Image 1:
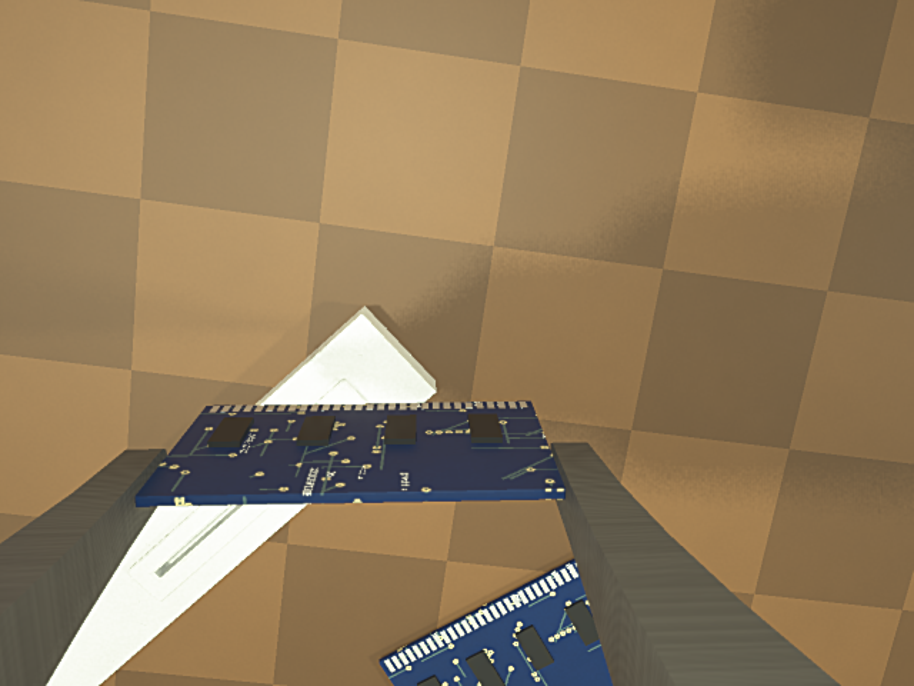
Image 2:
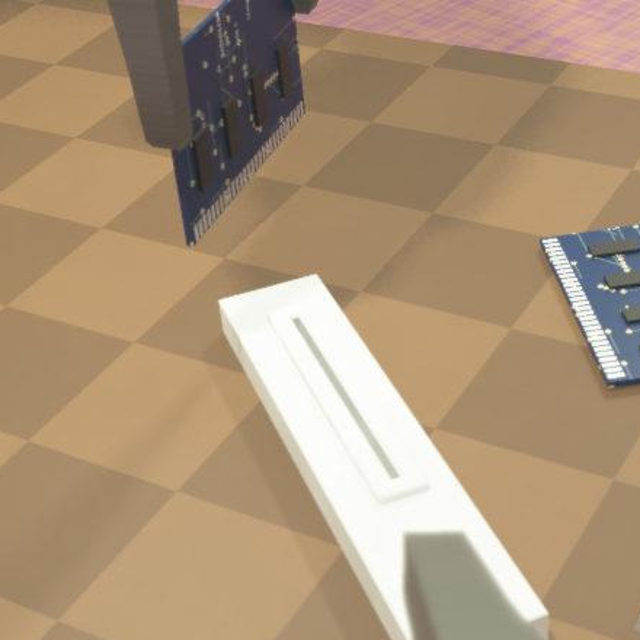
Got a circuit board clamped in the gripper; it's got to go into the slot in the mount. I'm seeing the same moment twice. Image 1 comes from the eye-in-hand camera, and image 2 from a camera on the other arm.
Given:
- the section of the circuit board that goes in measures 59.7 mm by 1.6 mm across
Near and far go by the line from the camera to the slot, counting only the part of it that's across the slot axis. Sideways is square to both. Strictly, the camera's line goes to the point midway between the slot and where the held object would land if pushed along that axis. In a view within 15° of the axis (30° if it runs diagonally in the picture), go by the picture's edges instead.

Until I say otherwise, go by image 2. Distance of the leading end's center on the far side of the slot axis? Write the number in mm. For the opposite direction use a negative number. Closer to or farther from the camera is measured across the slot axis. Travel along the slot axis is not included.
40.4
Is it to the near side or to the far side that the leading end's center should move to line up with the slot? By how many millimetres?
40.4 mm to the near side
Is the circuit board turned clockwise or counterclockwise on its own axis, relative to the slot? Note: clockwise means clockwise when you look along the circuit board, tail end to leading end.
Clockwise
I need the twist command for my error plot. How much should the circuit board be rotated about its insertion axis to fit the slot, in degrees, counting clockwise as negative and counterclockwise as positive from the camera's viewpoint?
41.6°
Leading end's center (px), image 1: [370, 407]
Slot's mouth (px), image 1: [249, 494]
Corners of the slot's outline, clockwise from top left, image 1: [154, 572], [340, 408], [346, 414], [161, 578]
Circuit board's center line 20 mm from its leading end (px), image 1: [362, 446]
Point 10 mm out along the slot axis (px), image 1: [239, 514]
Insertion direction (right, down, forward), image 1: [-0.04, -0.24, 0.97]
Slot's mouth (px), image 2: [341, 389]
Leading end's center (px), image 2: [250, 175]
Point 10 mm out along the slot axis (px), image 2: [337, 350]
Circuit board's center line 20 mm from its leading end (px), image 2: [239, 92]
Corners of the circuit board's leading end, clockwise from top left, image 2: [297, 115], [303, 115], [195, 245], [188, 244]
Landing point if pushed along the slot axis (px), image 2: [265, 290]
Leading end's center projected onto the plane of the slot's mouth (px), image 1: [378, 363]
